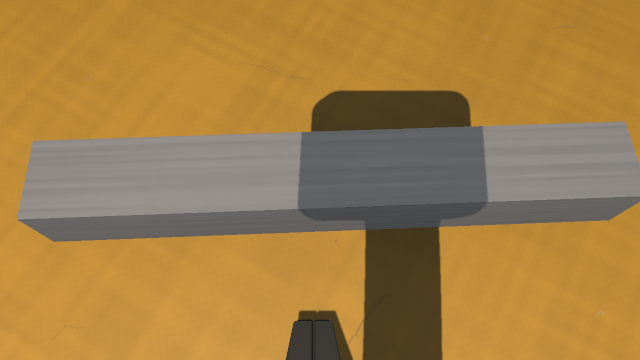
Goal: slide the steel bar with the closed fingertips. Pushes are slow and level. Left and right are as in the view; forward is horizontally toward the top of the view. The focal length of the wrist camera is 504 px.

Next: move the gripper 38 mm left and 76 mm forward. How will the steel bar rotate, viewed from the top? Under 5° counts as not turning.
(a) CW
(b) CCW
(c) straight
a
